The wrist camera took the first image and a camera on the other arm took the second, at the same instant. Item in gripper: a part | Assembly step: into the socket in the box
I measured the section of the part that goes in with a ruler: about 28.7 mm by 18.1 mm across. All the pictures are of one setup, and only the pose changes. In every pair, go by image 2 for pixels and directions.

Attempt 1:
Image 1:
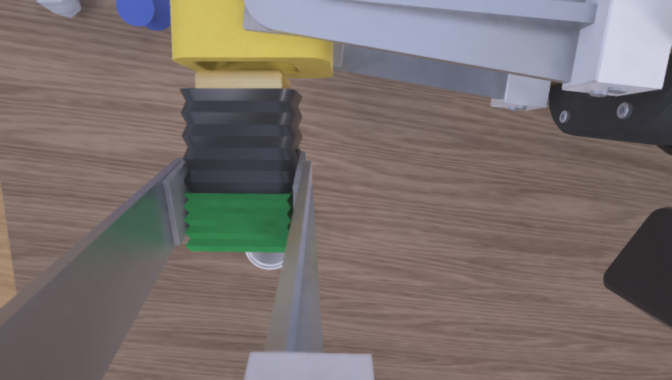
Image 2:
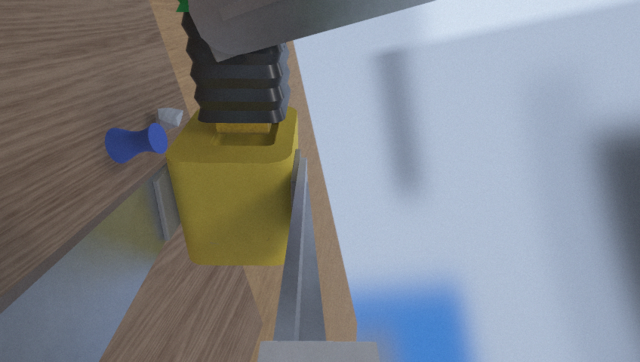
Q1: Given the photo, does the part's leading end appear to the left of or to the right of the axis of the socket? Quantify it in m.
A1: right, 0.001 m
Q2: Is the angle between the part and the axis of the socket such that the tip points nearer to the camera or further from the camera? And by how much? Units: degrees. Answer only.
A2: 0°
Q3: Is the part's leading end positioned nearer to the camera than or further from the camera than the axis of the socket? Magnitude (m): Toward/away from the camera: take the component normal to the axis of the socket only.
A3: further, 0.001 m
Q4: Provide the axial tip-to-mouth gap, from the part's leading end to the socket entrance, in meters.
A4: 0.002 m

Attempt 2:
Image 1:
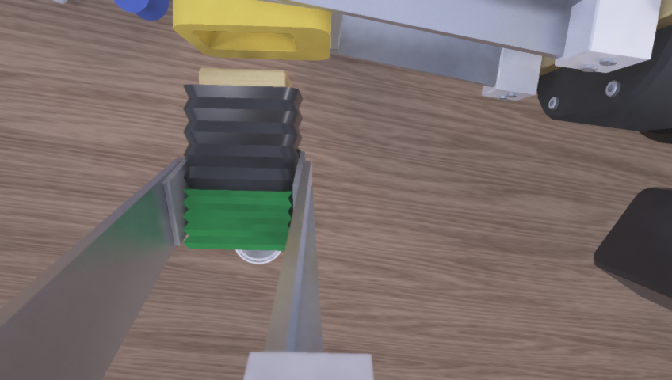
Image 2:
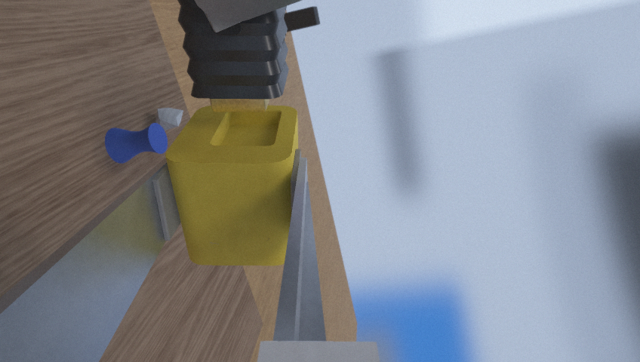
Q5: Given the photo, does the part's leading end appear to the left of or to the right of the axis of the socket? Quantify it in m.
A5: 0.000 m
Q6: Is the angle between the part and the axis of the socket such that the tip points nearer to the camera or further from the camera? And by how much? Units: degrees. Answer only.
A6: 0°
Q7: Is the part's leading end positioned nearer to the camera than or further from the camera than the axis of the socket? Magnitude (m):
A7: 0.000 m
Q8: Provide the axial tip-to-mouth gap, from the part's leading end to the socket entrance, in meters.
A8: 0.011 m

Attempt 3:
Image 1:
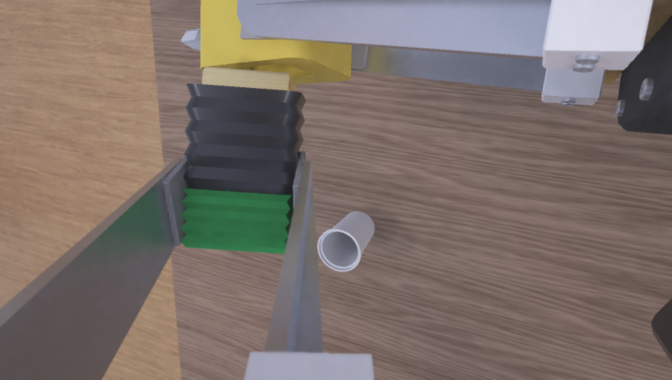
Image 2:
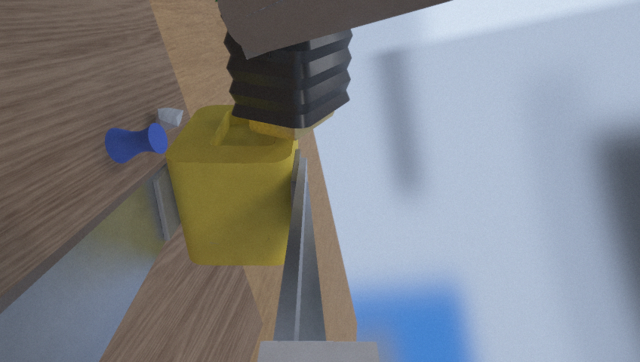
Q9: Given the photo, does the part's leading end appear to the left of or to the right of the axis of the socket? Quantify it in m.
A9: right, 0.016 m
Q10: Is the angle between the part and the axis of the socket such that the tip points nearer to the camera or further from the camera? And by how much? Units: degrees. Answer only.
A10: nearer, 3°
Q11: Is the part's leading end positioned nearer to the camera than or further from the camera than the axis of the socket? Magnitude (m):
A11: nearer, 0.010 m
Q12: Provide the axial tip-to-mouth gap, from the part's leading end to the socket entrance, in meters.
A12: 0.005 m

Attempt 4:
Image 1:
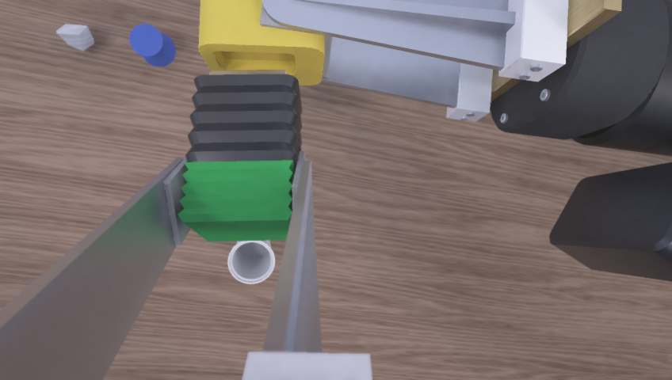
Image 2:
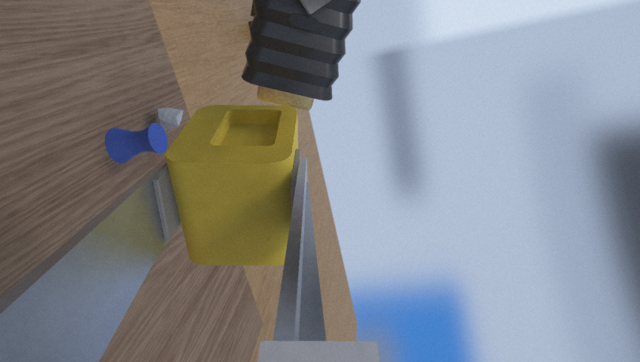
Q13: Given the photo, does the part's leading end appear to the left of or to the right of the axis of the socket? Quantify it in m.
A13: right, 0.014 m
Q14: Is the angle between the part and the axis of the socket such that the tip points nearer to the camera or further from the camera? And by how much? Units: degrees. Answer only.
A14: further, 3°
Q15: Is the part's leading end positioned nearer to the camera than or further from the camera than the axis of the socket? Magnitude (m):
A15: nearer, 0.002 m
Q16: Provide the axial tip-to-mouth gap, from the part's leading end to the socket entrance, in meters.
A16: 0.014 m

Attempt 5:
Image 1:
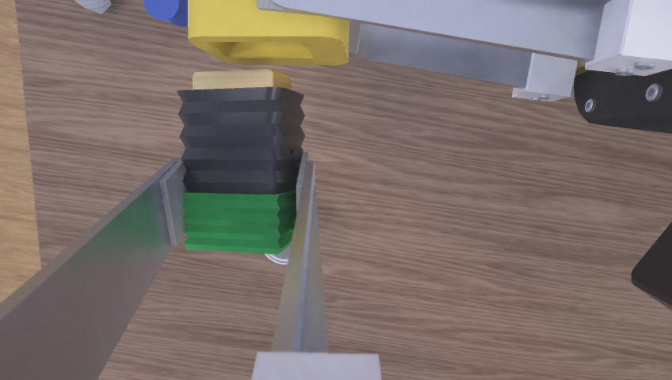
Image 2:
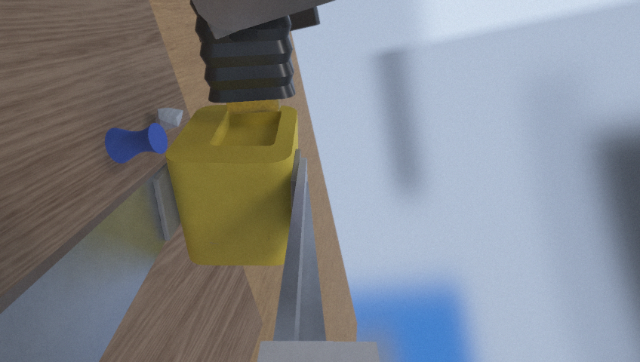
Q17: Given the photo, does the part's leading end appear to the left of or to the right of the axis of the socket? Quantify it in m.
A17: right, 0.003 m
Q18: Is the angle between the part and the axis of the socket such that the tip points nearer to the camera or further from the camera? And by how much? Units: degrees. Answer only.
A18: further, 1°
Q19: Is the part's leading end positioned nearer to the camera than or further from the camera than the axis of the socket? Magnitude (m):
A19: further, 0.006 m
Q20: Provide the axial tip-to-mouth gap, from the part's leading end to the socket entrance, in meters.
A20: 0.009 m

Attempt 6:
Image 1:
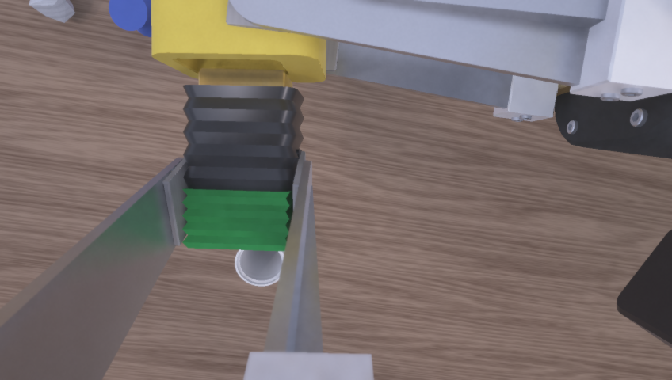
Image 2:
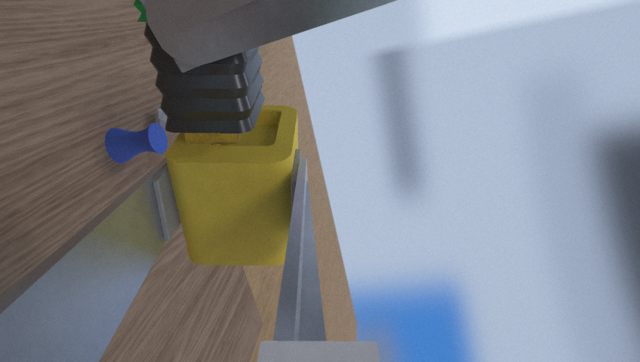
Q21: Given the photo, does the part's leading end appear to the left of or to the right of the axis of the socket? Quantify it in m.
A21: left, 0.010 m
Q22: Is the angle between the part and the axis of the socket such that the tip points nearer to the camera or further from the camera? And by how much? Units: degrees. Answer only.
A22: 0°
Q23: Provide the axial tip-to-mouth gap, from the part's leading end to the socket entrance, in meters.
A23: 0.000 m
